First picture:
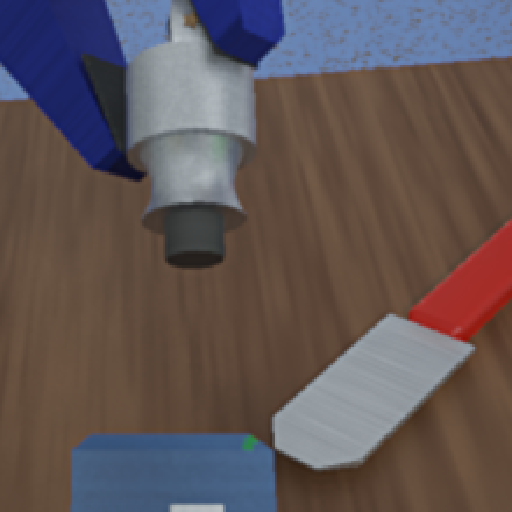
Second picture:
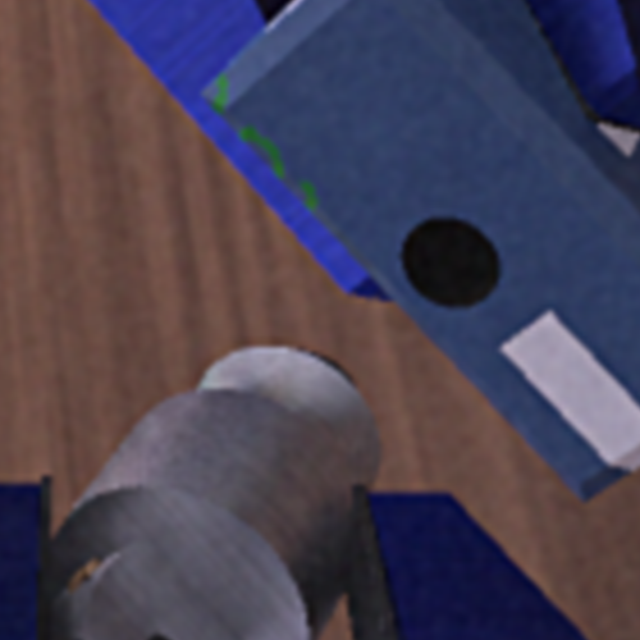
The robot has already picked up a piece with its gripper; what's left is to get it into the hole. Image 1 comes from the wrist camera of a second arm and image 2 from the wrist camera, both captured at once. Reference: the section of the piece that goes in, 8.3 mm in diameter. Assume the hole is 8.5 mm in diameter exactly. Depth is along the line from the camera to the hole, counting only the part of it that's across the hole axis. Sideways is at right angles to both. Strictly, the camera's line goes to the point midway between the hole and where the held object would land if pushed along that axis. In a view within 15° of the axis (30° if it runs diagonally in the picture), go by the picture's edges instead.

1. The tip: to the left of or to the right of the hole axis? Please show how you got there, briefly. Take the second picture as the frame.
Tip at (309, 398), hole at (450, 262)
Gap along the axis ≈ 26.8 mm
Pushed straight in, it lands at (407, 245)
Its miss has a component of 45.9 px left
Scale that way ≈ 12.19 px/mm
Offset = 45.9 / 12.19 = 3.8 mm
=> left
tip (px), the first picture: (194, 260)
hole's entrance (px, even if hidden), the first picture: (184, 462)
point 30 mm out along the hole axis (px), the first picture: (178, 245)
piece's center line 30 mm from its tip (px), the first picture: (188, 59)
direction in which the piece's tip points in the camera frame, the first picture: [0.00, 0.96, -0.30]
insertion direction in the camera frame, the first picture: [0.00, 0.96, -0.30]
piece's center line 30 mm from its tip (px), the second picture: (163, 624)
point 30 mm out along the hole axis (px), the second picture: (344, 440)
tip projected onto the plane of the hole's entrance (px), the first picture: (200, 458)
